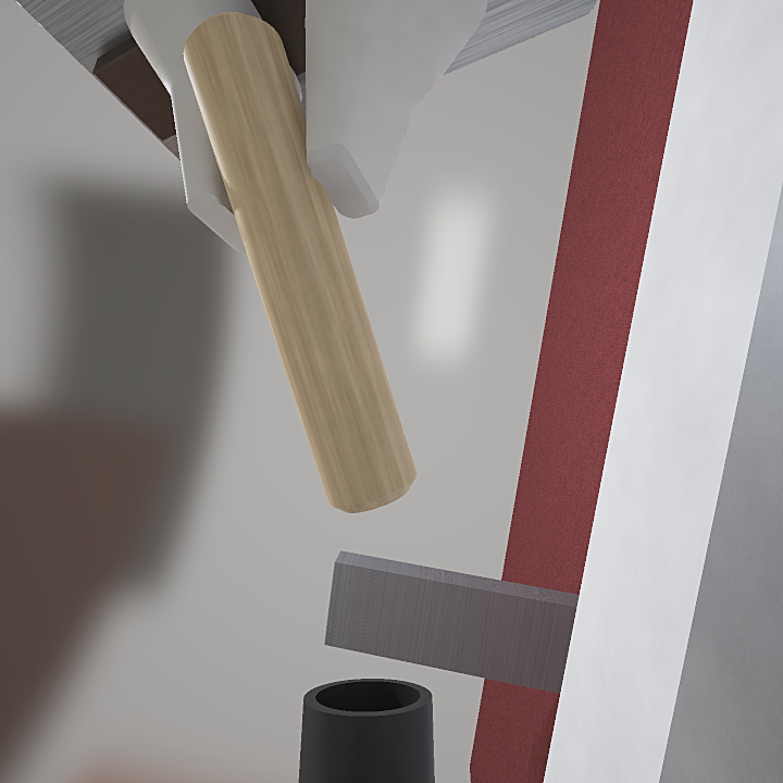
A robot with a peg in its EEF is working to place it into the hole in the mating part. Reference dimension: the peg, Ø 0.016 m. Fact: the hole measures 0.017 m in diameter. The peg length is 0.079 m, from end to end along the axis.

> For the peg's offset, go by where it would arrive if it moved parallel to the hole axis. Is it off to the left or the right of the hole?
right
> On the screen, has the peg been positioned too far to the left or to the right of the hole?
It has been positioned too far to the right.
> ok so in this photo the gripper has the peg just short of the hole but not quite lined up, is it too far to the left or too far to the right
too far to the right
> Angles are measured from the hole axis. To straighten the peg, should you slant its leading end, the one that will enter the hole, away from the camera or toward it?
toward
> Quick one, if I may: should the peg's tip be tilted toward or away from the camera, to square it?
Toward
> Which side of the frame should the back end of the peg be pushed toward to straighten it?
Right
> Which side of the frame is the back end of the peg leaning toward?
Left
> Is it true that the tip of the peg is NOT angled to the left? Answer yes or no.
yes
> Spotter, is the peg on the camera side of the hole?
Yes
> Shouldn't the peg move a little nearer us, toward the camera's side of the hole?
No
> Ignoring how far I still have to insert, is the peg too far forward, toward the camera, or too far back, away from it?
It's too far forward.
